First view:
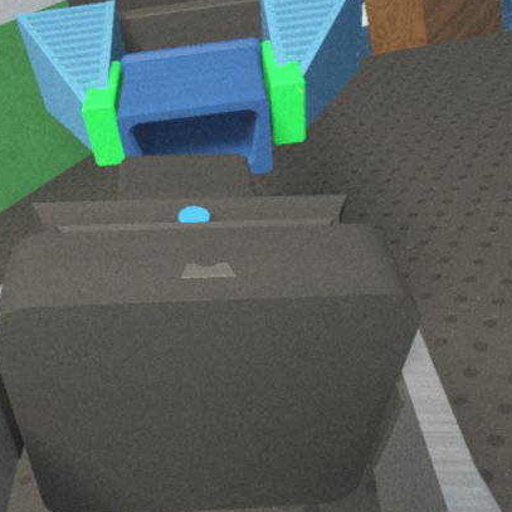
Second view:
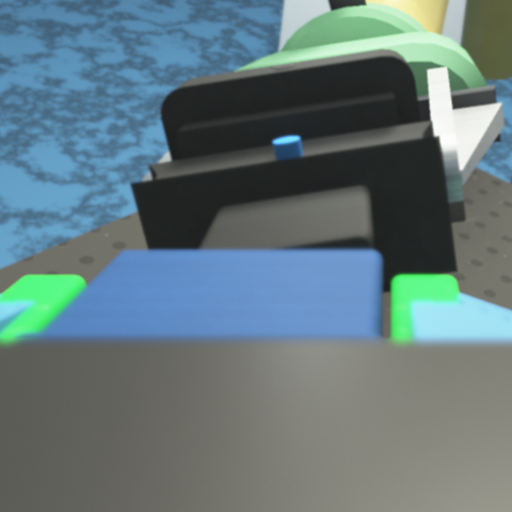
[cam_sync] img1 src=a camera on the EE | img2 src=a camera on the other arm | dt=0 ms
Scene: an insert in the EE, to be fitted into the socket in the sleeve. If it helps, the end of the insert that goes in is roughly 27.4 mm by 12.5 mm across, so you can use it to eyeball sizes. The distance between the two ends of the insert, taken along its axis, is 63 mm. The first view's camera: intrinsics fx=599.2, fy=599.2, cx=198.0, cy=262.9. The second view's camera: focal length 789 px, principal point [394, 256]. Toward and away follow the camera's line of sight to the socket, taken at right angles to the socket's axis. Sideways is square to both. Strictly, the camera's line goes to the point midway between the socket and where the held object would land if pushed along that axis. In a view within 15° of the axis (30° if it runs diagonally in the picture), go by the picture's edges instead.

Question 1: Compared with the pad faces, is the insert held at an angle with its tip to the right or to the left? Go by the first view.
Left
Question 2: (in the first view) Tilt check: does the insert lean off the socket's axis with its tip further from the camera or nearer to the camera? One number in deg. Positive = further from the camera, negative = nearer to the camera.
2
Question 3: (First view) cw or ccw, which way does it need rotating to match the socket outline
ccw
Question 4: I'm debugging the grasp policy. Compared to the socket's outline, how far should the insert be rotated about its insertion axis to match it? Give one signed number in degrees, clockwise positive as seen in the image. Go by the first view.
-8°
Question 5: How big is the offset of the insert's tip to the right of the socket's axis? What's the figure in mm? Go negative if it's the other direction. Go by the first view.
-3.0
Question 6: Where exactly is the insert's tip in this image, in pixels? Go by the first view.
[184, 177]
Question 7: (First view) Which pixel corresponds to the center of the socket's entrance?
[196, 145]
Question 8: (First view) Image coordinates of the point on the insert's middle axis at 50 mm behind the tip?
[199, 353]
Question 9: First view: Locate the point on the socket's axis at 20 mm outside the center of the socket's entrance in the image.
[198, 196]
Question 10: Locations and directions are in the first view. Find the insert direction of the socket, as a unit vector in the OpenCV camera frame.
[-0.02, -0.68, 0.73]
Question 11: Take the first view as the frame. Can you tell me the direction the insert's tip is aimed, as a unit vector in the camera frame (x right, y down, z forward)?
[-0.07, -0.66, 0.75]
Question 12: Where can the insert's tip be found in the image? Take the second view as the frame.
[288, 284]
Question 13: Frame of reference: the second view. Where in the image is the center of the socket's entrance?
[253, 319]
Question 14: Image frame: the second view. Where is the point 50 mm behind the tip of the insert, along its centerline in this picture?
[306, 192]
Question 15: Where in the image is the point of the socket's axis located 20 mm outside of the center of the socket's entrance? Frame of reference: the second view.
[274, 268]
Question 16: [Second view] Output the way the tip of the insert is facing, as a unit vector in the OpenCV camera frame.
[0.05, 0.35, -0.94]
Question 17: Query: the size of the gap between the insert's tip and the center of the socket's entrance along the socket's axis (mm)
12.5 mm
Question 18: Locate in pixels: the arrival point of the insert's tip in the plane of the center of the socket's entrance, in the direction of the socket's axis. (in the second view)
[276, 318]
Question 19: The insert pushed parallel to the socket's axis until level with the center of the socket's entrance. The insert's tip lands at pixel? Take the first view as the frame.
[184, 147]
